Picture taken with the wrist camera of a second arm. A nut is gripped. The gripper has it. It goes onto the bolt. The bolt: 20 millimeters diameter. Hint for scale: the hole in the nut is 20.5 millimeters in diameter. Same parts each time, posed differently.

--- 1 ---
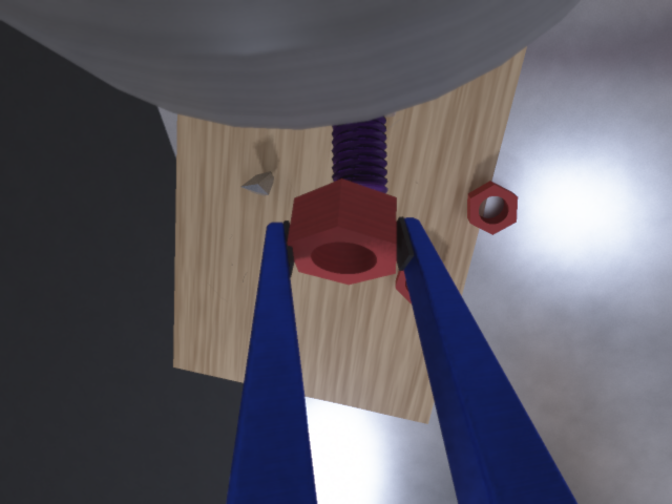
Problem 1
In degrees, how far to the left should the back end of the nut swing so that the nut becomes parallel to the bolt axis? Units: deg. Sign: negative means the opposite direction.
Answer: -4

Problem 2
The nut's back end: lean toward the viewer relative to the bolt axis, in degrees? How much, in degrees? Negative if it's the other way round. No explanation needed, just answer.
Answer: 21

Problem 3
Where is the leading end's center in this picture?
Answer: [347, 213]

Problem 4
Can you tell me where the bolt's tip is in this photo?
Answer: [359, 193]

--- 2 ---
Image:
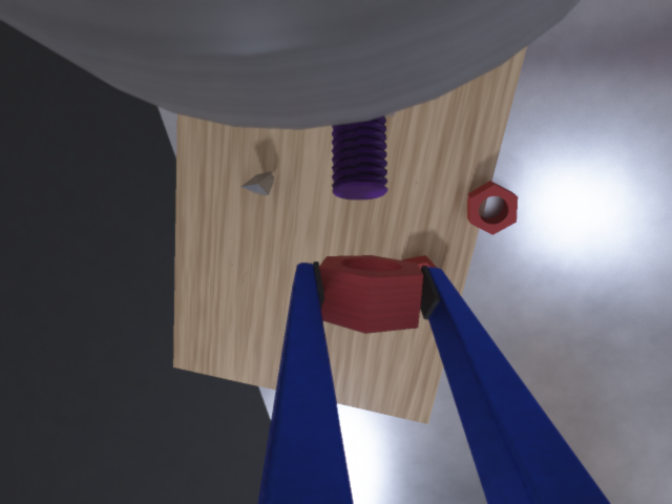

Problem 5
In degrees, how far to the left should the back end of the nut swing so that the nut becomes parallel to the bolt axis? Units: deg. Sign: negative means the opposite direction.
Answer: -5

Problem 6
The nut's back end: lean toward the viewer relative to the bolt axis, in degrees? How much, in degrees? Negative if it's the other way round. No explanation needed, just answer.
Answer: -18

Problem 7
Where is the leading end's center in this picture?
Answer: [370, 264]

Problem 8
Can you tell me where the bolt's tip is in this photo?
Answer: [359, 193]
